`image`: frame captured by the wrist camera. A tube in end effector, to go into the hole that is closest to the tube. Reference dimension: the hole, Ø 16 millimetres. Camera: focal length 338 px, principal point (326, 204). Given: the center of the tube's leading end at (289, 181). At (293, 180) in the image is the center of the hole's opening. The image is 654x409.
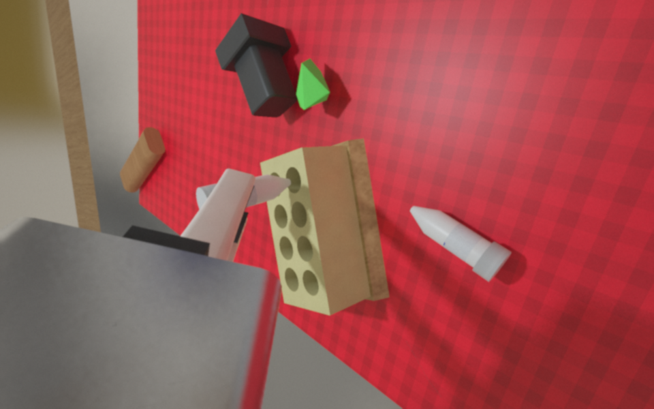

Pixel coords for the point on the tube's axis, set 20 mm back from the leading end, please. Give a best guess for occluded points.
(259, 189)

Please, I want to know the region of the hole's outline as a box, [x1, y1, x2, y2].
[285, 166, 301, 193]

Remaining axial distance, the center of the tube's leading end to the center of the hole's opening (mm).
3 mm

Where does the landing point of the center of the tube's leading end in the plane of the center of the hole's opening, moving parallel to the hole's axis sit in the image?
(293, 181)

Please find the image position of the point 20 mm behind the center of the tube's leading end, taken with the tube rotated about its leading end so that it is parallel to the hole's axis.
(259, 185)

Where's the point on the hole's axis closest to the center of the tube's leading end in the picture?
(288, 180)

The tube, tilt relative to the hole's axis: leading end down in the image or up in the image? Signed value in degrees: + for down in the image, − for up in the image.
-7

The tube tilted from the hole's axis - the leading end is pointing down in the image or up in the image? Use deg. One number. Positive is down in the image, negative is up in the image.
-7

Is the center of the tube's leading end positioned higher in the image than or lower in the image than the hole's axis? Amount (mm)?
Lower, 1 mm
